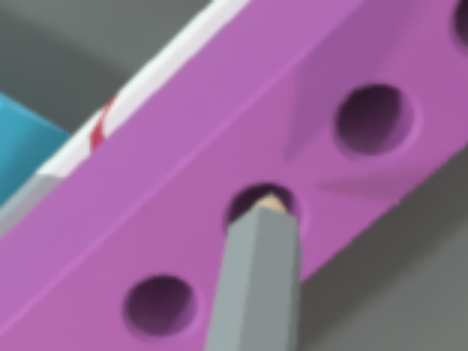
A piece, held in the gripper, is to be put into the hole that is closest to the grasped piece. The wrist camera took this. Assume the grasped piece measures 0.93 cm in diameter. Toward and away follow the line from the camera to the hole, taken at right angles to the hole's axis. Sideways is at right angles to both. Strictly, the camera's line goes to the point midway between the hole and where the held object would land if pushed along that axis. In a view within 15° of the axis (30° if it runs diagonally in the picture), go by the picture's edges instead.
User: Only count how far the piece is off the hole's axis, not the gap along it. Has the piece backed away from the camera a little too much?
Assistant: No
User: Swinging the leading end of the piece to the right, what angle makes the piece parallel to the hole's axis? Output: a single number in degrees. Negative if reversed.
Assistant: -10
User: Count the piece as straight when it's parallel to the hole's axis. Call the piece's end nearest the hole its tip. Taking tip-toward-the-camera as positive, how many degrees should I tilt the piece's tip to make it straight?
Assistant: 7 degrees
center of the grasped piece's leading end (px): (271, 197)
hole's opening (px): (266, 219)
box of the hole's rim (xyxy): [229, 186, 303, 252]
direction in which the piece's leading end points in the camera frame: [0.26, -0.41, 0.87]
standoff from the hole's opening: 5 mm
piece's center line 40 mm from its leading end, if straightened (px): (334, 349)
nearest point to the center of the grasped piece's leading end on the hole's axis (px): (271, 234)
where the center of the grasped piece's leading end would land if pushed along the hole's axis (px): (265, 183)
